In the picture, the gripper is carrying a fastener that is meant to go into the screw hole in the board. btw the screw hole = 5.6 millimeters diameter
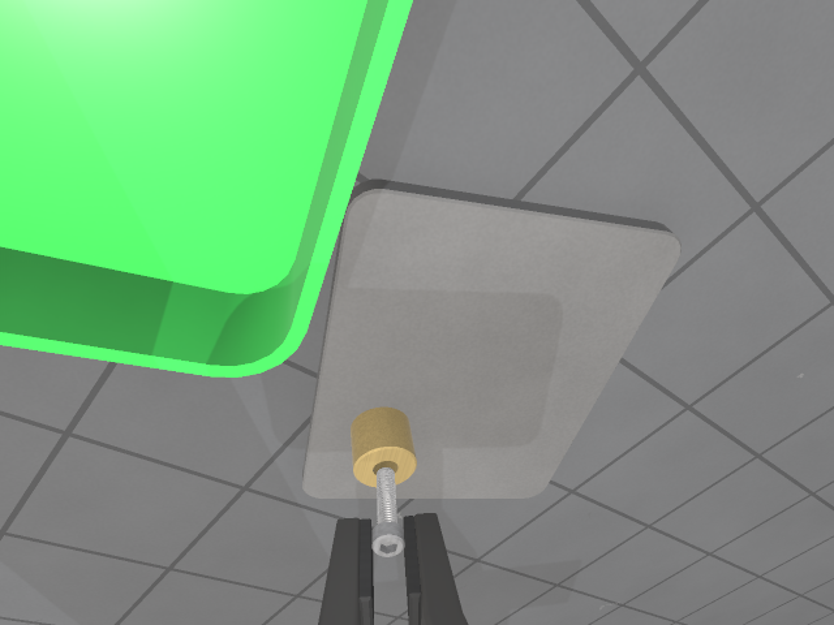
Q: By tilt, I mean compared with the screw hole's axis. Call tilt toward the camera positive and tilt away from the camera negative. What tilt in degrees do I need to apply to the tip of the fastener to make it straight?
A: +8°
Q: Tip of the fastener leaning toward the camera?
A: No
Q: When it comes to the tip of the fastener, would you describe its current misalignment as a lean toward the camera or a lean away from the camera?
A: Away
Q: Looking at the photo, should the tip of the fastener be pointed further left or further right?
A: It should be pointed further left.
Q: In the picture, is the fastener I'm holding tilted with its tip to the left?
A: No
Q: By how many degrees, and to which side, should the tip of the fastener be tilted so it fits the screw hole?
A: 4° to the left
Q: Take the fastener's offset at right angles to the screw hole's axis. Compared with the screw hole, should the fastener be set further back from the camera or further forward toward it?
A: Further forward
